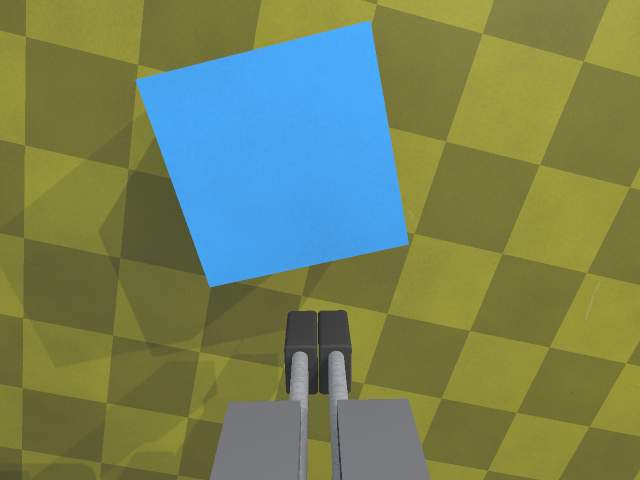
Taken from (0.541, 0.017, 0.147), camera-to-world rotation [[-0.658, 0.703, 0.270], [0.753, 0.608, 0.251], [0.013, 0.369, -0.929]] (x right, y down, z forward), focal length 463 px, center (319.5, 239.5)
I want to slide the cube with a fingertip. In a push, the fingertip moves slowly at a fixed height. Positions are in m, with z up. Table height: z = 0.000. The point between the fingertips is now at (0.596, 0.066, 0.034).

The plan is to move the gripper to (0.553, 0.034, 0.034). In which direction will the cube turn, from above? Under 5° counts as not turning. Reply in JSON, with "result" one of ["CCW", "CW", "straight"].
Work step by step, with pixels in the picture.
The push goes from (317, 332) to (334, 145).
In the picture, it goes mostly up.
The center of mass is at (287, 147). Projected to the push's height, it's at (285, 154).
The push's line passes right of the center of mass.
Pushing up, right of the center of mass, turns it counterclockwise.
Answer: {"result": "CCW"}

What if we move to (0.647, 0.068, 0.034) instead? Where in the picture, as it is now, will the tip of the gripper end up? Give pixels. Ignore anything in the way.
(216, 440)

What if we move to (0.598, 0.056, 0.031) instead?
(286, 311)

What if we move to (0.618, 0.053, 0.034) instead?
(231, 357)

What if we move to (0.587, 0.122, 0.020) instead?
(458, 385)

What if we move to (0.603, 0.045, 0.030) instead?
(243, 299)

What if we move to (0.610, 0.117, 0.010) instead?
(394, 399)
